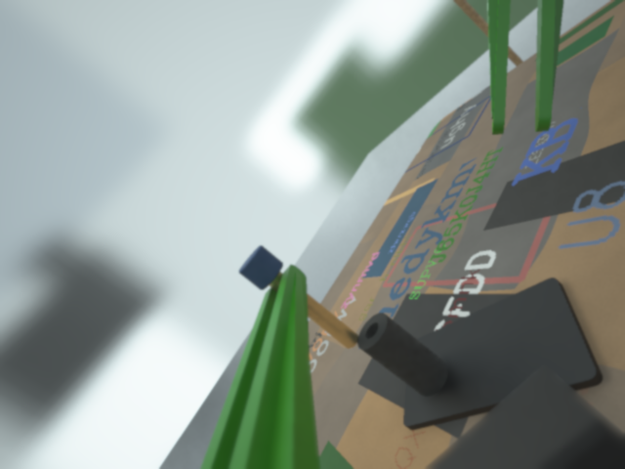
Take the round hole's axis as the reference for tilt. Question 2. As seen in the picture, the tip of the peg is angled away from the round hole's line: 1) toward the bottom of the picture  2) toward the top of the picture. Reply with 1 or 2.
1

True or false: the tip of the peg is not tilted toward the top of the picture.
True

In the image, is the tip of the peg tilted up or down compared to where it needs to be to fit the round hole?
down

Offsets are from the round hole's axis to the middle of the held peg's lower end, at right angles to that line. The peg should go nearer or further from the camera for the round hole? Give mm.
Nearer, 6.7 mm.

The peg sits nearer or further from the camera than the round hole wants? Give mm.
Further, 6.7 mm.

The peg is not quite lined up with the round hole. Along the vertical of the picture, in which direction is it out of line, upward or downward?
Downward

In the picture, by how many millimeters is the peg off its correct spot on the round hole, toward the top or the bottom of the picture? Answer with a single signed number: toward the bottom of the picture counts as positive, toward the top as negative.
+8.8 mm

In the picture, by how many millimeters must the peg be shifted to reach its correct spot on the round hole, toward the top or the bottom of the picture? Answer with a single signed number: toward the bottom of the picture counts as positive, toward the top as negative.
-8.8 mm
